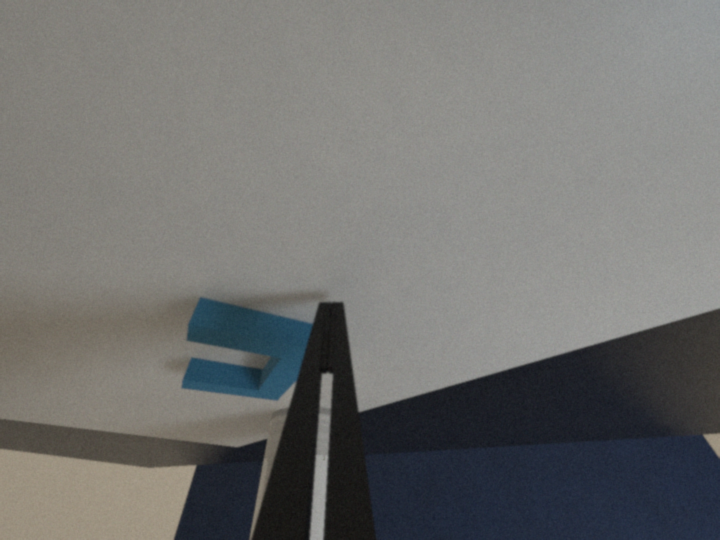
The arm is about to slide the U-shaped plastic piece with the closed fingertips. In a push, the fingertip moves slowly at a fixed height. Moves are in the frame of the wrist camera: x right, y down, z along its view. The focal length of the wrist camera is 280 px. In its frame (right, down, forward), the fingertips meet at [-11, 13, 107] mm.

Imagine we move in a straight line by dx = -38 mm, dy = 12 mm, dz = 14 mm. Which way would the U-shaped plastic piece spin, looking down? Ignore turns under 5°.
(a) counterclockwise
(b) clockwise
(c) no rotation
a

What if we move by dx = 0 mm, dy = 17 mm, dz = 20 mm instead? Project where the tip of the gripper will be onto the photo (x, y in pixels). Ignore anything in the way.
[336, 337]

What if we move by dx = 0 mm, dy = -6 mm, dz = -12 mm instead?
[328, 289]
